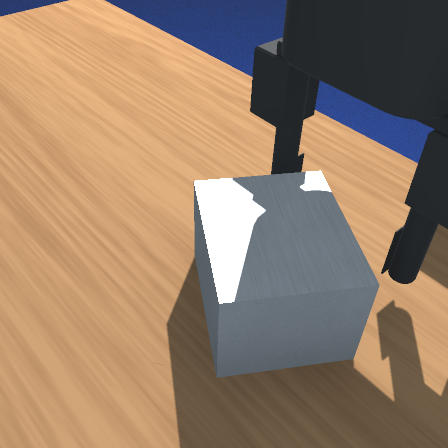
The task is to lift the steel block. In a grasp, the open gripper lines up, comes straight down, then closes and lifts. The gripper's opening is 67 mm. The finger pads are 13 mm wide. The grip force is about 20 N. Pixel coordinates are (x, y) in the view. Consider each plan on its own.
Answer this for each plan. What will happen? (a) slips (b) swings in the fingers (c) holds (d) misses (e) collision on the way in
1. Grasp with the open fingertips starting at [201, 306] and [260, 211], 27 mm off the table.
e
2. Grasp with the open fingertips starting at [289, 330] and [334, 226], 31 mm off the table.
e
